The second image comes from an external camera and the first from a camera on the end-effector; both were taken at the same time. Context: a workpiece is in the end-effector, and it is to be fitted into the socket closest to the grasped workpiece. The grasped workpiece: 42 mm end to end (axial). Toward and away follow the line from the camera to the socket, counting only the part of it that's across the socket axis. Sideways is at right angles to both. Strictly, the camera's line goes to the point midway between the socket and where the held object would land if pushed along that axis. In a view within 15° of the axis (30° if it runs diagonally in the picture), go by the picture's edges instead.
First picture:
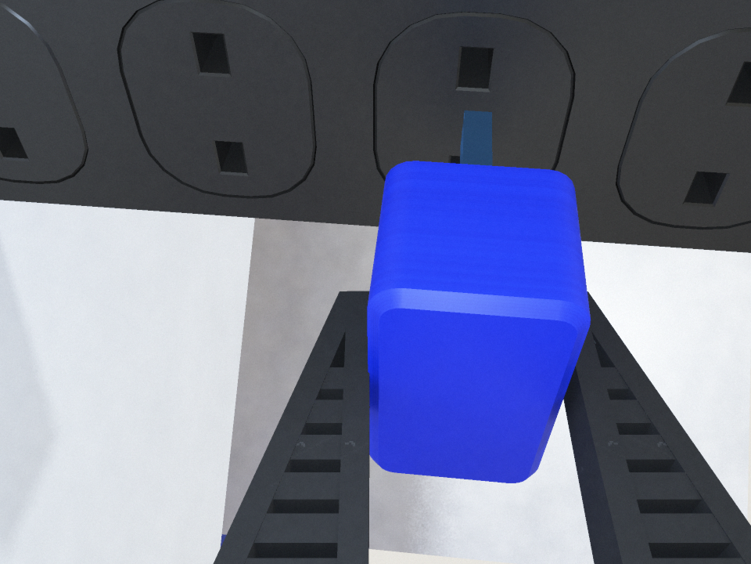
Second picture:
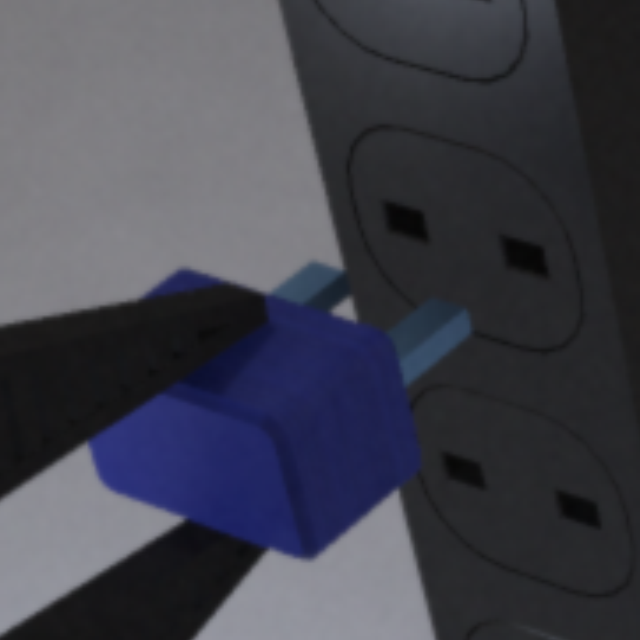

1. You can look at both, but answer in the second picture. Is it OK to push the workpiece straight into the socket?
Yes. It's lined up and straight, so push it straight in.
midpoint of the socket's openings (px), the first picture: (468, 125)
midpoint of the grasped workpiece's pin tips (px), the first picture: (468, 183)
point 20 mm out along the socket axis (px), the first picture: (466, 202)
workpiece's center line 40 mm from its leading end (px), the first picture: (463, 394)
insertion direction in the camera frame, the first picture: [0.10, -0.75, 0.66]
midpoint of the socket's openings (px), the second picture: (464, 239)
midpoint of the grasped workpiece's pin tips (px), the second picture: (393, 294)
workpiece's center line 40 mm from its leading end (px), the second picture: (194, 451)
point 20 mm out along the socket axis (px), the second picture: (370, 313)
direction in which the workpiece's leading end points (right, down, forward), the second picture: [0.55, -0.53, 0.65]
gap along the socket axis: 15.2 mm
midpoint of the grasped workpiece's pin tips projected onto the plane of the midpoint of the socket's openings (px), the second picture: (464, 238)
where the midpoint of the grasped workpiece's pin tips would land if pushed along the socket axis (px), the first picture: (470, 125)
